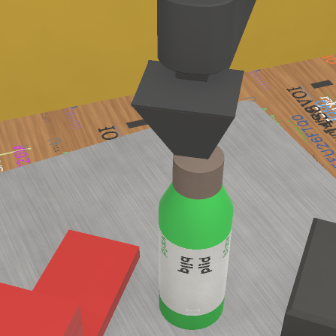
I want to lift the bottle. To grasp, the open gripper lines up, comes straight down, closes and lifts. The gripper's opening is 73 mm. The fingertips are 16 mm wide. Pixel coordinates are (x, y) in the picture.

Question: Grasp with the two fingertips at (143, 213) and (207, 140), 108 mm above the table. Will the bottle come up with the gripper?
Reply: Yes
